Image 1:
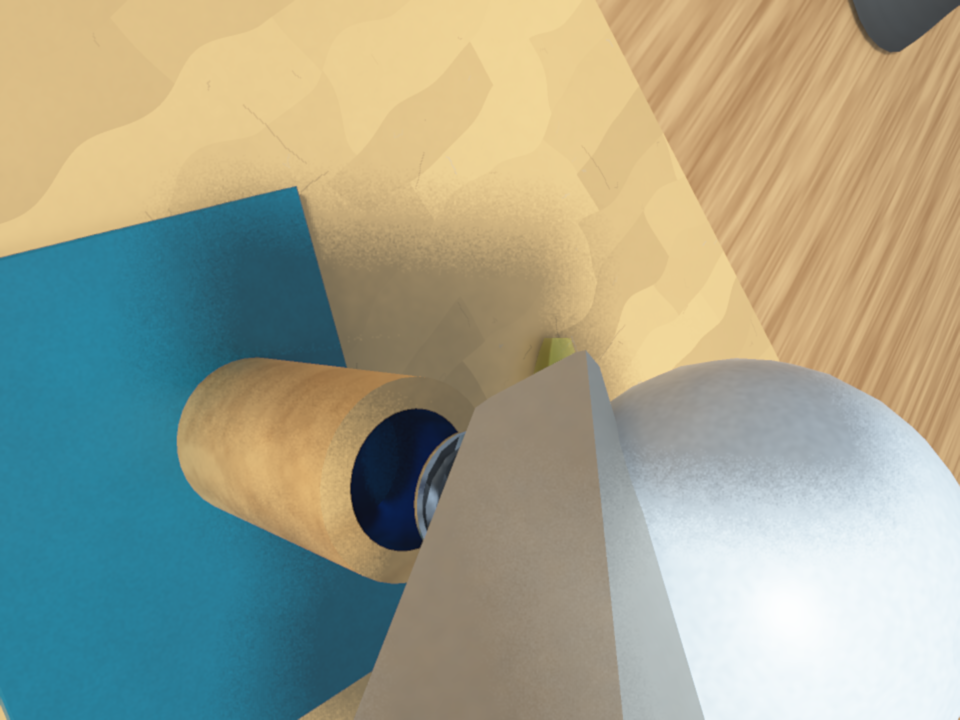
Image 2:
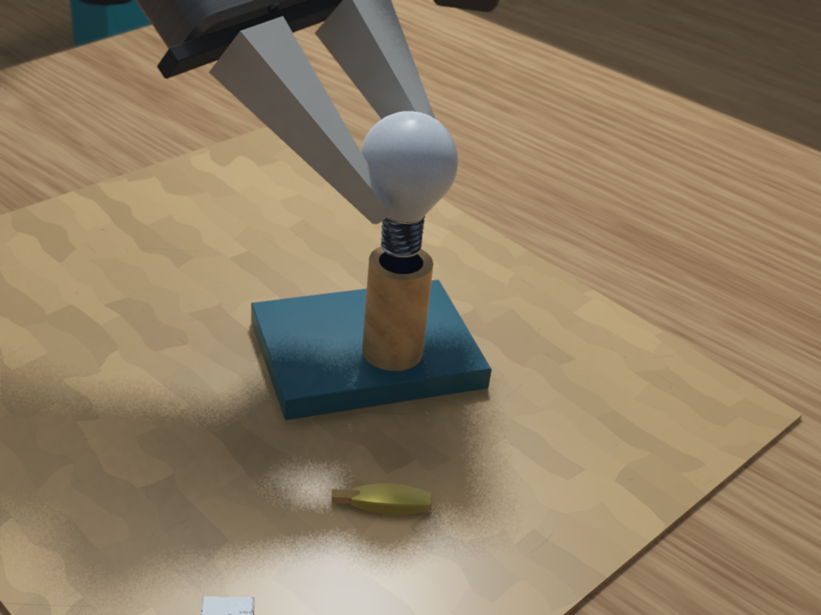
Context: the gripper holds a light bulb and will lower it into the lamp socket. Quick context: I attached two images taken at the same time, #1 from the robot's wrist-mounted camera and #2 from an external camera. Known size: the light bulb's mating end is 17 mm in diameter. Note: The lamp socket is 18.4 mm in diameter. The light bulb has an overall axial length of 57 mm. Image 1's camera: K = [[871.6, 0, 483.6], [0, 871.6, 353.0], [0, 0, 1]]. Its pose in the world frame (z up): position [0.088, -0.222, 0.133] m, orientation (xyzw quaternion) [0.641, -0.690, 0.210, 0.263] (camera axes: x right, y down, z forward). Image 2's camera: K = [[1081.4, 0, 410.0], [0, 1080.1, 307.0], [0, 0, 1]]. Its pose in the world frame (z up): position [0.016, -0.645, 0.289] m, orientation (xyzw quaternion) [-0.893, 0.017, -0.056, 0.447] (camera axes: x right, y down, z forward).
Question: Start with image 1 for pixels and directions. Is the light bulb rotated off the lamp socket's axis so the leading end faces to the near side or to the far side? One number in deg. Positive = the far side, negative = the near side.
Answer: -0.1
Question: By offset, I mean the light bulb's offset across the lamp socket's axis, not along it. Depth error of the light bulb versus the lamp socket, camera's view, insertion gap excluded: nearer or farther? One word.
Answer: farther
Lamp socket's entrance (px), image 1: [412, 479]
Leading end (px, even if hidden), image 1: [467, 495]
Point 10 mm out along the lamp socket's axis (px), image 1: [460, 493]
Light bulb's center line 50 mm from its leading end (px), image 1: [866, 608]
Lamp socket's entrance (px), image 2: [401, 261]
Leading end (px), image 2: [400, 246]
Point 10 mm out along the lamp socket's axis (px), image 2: [403, 240]
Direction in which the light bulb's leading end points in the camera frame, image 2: [-0.08, 0.80, 0.60]
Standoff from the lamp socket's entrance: 8.6 mm
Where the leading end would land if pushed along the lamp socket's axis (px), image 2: [399, 264]
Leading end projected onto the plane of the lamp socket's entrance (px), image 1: [426, 484]
